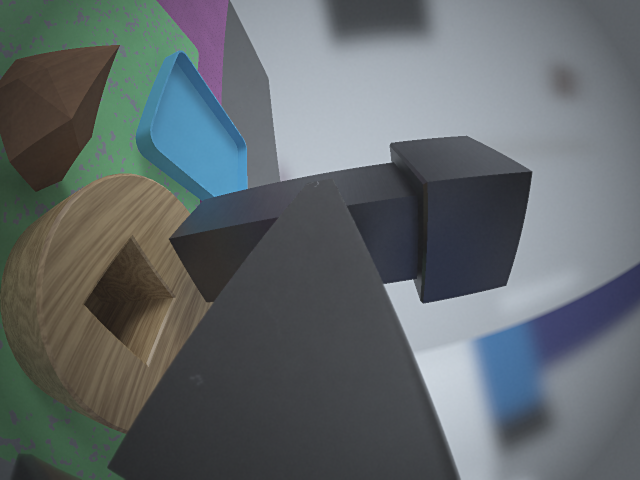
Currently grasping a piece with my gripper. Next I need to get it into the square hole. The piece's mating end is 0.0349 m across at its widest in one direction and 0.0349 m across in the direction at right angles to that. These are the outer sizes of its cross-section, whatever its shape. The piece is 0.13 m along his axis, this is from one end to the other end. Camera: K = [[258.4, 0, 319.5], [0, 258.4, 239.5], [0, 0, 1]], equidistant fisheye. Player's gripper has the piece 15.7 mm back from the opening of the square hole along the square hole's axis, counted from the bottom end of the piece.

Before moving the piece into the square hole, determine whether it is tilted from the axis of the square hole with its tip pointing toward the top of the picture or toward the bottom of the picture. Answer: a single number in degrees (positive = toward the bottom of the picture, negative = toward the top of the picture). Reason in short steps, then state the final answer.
Tip at (203, 249)
50 mm back along its center line: (307, 232)
If it were straight, that would be at (307, 228)
The difference has a component of 3.5 px toward the bottom of the picture
At about 2.45 px/mm, that's 3.5 / 2.45 = 1.4 mm
Its tail end leans asin(1.4 / 50) = 2° that way, so its tip points toward the top of the picture
=> -2
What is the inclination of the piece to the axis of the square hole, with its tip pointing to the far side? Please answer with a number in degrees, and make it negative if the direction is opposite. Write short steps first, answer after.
If it were straight, the piece would be seen about 58° from end-on
It's seen about 56° from end-on
Its tail end leans 58 - 56 = 2° to the near side, so its tip points to the far side
=> +2
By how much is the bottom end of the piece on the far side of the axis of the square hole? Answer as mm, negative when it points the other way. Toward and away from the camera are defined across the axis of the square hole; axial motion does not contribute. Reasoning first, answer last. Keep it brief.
Tip at (203, 249), square hole at (136, 301)
Gap along the axis ≈ 15.7 mm
Pushed straight in, it lands at (178, 254)
Its miss has a component of 48.6 px to the far side
Scale that way ≈ 1.46 px/mm
Offset = 48.6 / 1.46 = 33.3 mm
=> +33.3
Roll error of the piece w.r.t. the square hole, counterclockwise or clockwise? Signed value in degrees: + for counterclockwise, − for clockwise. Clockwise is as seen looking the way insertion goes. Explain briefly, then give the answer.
Across its tip, its midline runs from (187, 216) to (218, 277)
Matched to the square hole, that would run from (186, 218) to (219, 275)
So it's rolled about 4° clockwise
=> -4
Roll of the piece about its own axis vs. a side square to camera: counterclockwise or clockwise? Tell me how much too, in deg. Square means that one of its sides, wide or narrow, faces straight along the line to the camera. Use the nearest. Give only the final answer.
Counterclockwise, 31°
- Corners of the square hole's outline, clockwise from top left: (132, 237), (174, 297), (147, 363), (85, 304)
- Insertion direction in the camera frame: [-0.98, 0.18, 0.11]
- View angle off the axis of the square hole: 41°
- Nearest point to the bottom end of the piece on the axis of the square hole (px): (164, 298)
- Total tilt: 3°
